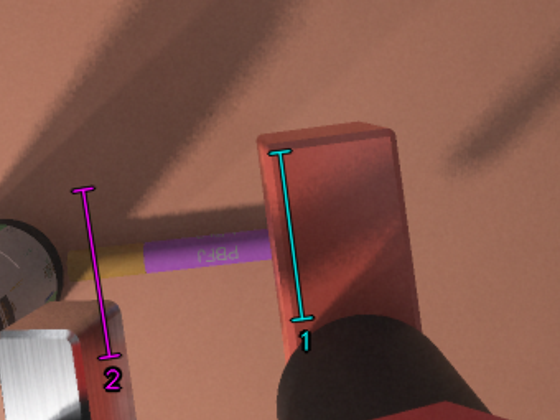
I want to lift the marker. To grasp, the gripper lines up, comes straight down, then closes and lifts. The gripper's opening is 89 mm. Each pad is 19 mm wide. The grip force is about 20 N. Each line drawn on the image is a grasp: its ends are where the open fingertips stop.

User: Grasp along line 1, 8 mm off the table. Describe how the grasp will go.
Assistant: It's held firmly, and lifts cleanly.
